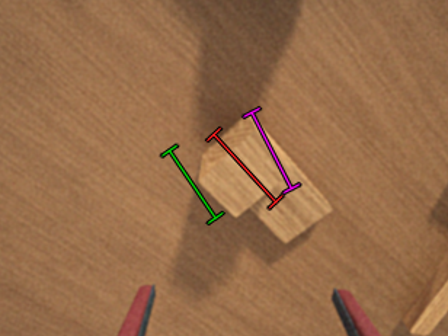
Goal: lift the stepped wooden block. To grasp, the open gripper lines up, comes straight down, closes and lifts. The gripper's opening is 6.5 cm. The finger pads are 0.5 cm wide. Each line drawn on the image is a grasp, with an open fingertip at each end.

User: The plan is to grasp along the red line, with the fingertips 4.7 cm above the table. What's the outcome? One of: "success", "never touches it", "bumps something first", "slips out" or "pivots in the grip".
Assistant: success
